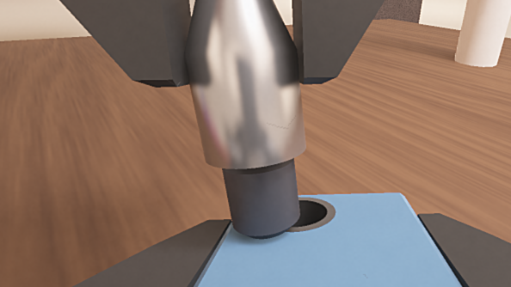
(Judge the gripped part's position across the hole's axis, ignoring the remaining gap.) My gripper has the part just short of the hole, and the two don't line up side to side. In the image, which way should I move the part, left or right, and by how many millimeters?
Right, 5 mm
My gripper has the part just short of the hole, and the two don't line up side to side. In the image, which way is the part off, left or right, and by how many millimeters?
Left, 5 mm
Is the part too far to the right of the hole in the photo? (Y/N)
N
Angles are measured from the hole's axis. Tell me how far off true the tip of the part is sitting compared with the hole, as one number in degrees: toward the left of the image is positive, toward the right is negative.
-3°
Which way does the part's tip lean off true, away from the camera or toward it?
Away
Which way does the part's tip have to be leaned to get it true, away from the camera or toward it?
Toward
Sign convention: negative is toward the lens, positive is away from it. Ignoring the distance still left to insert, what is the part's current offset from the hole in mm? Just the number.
-5
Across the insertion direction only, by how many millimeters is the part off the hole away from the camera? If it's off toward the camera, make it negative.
-5 mm
